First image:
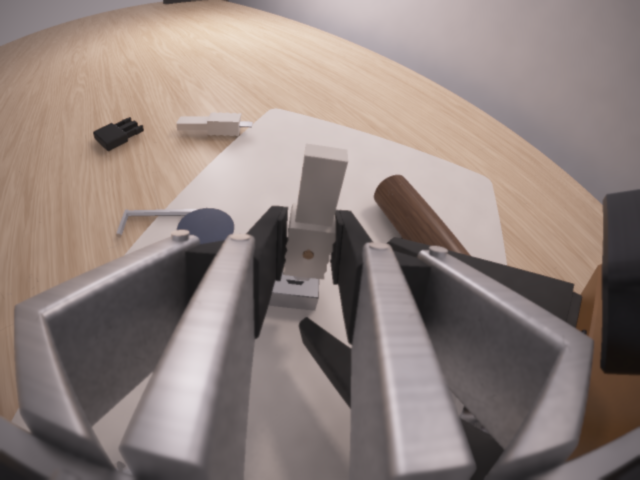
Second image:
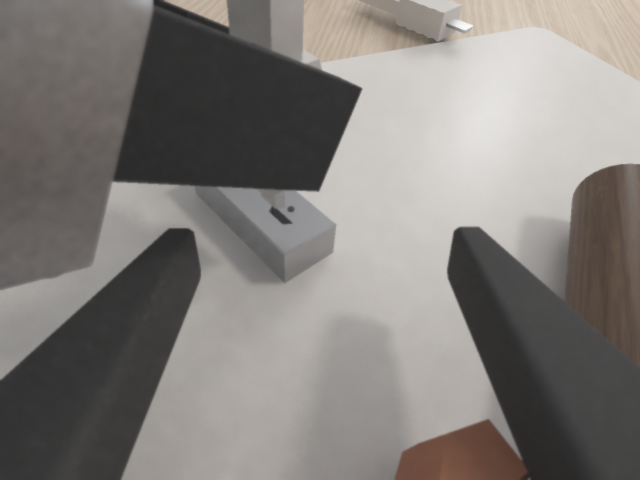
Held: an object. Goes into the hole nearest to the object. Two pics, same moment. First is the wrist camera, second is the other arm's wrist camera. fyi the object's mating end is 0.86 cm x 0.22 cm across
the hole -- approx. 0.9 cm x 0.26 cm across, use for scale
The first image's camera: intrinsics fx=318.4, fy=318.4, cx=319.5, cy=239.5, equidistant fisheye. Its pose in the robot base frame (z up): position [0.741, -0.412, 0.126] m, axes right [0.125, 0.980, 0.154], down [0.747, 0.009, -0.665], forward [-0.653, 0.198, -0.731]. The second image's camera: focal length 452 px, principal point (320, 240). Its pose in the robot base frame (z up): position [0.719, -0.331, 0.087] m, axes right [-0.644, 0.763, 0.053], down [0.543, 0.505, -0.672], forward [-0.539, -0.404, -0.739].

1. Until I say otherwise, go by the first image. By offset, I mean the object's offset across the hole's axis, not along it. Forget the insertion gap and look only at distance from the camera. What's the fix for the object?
Move it away from the camera.
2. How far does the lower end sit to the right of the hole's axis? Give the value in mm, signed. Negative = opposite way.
3
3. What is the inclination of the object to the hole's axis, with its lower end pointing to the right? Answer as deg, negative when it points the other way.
0
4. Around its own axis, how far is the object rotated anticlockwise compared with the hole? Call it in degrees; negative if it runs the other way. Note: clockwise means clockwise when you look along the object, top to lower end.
0
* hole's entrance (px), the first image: (295, 282)
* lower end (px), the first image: (301, 278)
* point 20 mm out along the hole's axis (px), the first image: (299, 256)
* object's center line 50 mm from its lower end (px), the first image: (318, 192)
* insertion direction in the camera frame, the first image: [-0.15, 0.66, 0.73]
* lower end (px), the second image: (271, 200)
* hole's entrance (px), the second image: (279, 216)
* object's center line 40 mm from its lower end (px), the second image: (265, 41)
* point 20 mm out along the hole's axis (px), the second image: (278, 157)
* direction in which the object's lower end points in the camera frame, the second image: [-0.05, 0.67, 0.74]
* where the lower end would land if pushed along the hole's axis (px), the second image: (272, 227)
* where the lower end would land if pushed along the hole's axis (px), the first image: (299, 290)
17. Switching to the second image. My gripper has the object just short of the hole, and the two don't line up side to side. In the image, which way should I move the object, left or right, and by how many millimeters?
Right, 2 mm
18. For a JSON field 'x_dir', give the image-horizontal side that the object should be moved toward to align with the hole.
right
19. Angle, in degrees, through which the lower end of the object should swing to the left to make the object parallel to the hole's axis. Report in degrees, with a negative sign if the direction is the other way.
0
